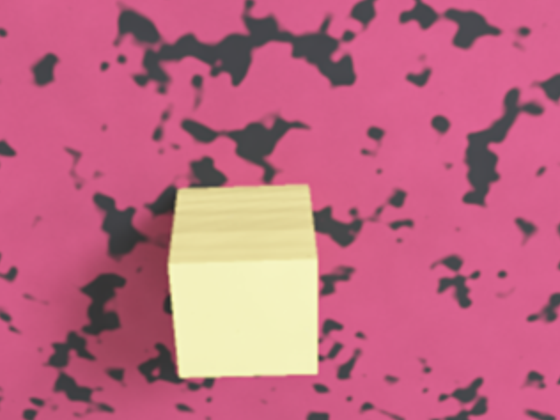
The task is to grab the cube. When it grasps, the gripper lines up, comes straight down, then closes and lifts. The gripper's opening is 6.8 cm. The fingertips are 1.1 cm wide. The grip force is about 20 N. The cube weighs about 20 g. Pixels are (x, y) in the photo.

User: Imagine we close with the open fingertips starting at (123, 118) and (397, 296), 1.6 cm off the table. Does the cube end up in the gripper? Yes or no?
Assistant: No
